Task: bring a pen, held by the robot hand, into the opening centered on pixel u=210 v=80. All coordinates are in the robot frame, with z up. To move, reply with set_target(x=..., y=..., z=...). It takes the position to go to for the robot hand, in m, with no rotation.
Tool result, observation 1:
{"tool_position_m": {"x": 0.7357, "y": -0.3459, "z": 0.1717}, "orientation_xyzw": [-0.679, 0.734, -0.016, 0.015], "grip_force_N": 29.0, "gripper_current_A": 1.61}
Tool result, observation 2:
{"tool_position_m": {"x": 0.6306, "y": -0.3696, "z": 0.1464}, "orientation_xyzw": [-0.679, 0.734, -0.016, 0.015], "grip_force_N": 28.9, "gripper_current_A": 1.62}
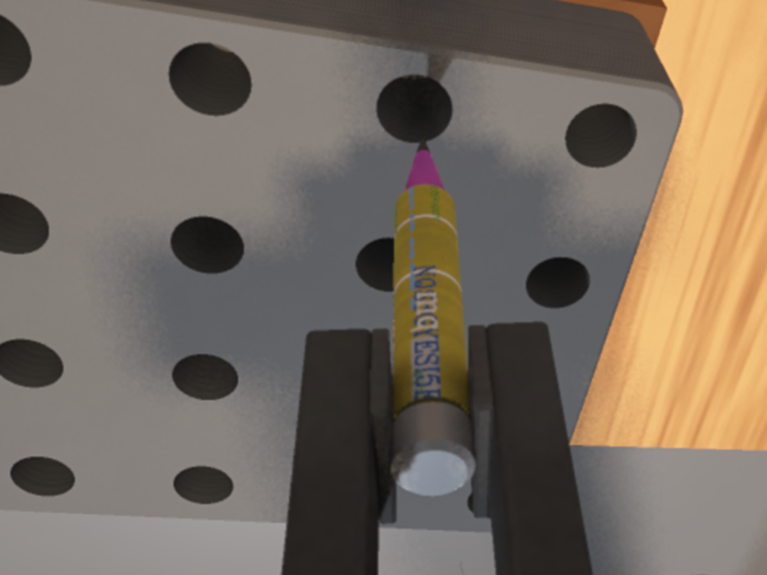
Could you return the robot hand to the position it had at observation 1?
set_target(x=0.7357, y=-0.3459, z=0.1717)
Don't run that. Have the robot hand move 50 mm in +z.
set_target(x=0.6306, y=-0.3696, z=0.1964)
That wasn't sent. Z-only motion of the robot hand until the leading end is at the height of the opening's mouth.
set_target(x=0.6306, y=-0.3696, z=0.1376)
